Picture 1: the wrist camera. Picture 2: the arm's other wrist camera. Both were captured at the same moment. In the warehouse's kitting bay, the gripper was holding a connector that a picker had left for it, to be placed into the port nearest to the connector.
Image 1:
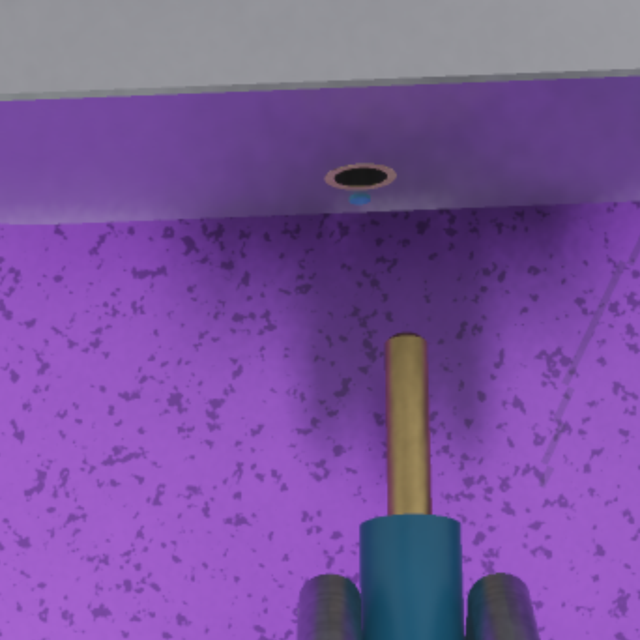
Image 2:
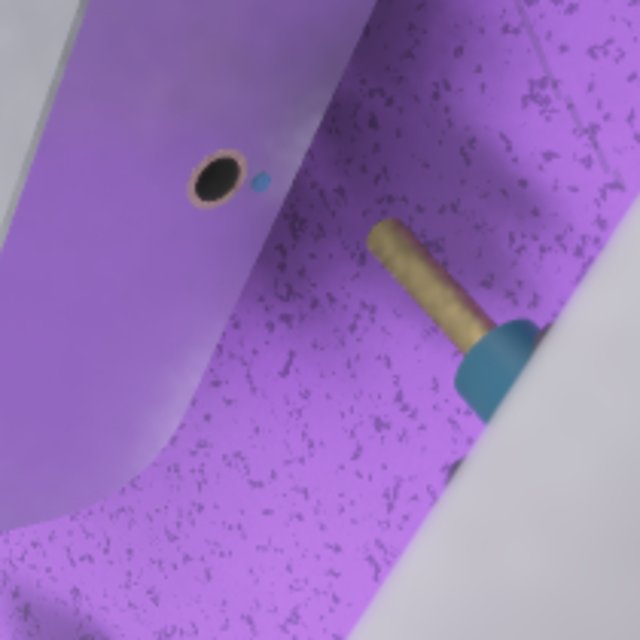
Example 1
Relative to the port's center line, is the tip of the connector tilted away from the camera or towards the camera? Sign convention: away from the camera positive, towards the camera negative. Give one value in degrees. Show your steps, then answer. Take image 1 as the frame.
If it were straight, the connector would be seen about 77° from end-on
It's seen about 68° from end-on
Its rear end leans 77 - 68 = 9° towards the camera, so its tip points away from the camera
Answer: 9
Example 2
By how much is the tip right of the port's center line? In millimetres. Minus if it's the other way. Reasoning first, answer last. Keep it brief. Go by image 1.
Tip at (405, 337), port at (360, 177)
Gap along the axis ≈ 13.3 mm
Pushed straight in, it lands at (399, 200)
Its miss has a component of 37.6 px right
Scale that way ≈ 10.87 px/mm
Offset = 37.6 / 10.87 = 3.5 mm
Answer: 3.5
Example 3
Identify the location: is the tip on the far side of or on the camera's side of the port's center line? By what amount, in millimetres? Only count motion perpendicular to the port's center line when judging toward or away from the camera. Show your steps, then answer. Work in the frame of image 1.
Image 1: tip at (405, 337), port at (360, 177)
Image 2: tip at (381, 231), port at (217, 179)
Let g be the gap along the axis, d the offset away from image 1's camera, and s the offset to the right in image 1
s ≈ 3.5 mm
In image 1 it looks 14.8 mm out along the axis: 0.94 g + 0.35 d - 0.01 s = 14.8
In image 2 it looks -6.5 mm across the axis (down is positive): -0.52 d - 0.85 s = -6.5
Solving: g = 13.3 mm, d = 6.8 mm
Answer: far side, 6.8 mm
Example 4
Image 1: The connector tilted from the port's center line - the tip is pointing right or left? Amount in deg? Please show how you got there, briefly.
Tip at (405, 337)
20 mm back along its center line: (410, 548)
If it were straight, that would be at (416, 552)
The difference has a component of 5.9 px left
At about 11.16 px/mm, that's 5.9 / 11.16 = 0.5 mm
Its rear end leans asin(0.5 / 20) = 1° that way, so its tip points right
Answer: right, 1°
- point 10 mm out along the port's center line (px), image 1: (365, 285)
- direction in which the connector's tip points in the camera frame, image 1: [0.00, -0.96, 0.29]
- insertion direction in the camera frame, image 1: [-0.04, -0.99, 0.14]
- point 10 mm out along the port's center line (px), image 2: (290, 244)
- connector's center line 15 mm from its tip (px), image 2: (477, 337)
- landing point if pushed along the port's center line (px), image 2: (285, 148)
